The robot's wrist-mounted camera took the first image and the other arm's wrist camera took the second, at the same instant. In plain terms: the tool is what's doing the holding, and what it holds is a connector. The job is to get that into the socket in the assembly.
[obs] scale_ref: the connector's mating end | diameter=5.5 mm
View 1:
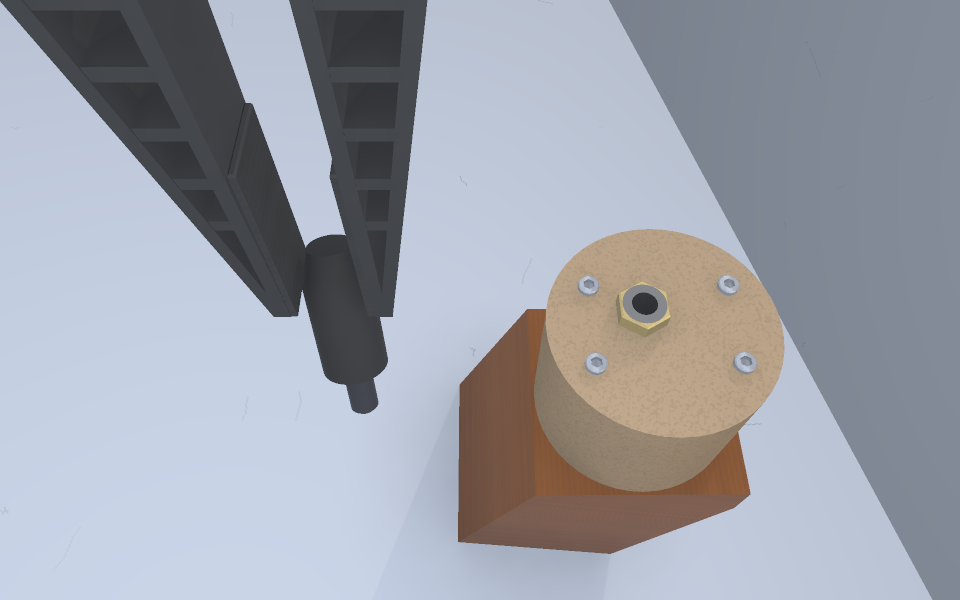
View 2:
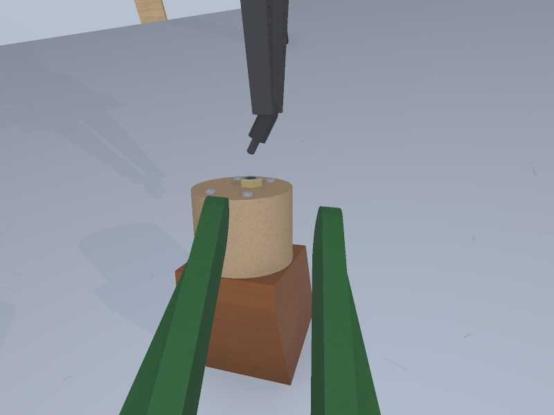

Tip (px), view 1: (365, 407)
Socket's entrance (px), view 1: (644, 303)
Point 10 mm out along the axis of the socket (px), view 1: (654, 279)
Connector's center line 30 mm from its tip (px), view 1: (336, 279)
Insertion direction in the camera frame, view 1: [0.00, 0.51, 0.86]
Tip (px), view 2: (249, 153)
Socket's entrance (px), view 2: (250, 177)
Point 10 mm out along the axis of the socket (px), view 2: (250, 159)
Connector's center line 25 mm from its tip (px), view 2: (265, 120)
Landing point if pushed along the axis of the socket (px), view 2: (250, 157)
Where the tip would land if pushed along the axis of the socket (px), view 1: (367, 413)
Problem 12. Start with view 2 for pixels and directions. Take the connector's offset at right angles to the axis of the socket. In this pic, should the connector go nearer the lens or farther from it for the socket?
Nearer
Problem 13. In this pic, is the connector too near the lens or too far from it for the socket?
Too far
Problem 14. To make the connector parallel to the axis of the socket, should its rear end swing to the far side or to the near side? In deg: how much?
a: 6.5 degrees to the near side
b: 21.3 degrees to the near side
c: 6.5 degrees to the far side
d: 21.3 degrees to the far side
c
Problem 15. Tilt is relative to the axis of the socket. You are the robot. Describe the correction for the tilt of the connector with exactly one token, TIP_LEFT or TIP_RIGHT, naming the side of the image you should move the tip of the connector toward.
TIP_RIGHT
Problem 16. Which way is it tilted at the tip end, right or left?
left
